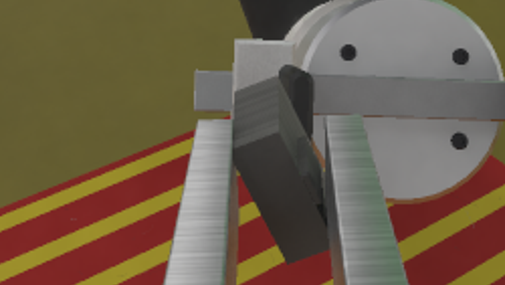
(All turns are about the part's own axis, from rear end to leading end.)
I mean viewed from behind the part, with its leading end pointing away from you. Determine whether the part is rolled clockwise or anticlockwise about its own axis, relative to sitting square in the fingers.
anticlockwise
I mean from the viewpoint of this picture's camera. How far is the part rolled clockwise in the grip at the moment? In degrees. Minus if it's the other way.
-21.4
